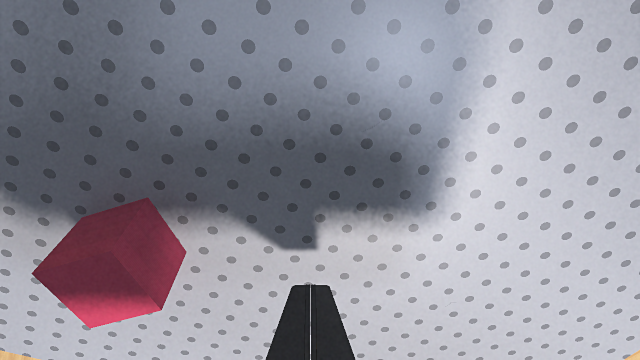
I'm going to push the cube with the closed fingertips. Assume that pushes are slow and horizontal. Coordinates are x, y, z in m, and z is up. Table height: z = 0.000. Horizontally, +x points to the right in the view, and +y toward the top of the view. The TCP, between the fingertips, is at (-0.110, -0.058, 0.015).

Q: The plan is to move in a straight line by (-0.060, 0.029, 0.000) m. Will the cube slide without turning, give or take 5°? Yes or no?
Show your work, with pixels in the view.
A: The push goes from (310, 290) to (97, 224).
In the view, it goes mostly left.
The center of mass is at (119, 261). Projected to the push's height, it's at (115, 268).
The push's line passes above the center of mass.
Pushing left, above the center of mass, turns it counterclockwise.
Answer: No

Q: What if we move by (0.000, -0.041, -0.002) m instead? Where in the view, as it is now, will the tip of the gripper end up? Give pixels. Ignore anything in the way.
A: (312, 359)

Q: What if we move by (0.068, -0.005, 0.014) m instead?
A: (534, 334)

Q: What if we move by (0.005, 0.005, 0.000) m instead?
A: (325, 279)
